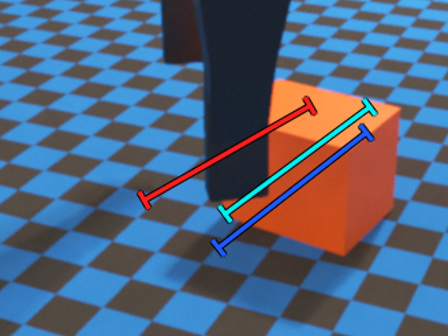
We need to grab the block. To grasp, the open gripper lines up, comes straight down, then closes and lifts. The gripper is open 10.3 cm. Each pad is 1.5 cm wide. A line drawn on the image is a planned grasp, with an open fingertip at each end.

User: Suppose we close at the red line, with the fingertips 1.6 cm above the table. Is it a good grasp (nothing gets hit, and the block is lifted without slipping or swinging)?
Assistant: No.
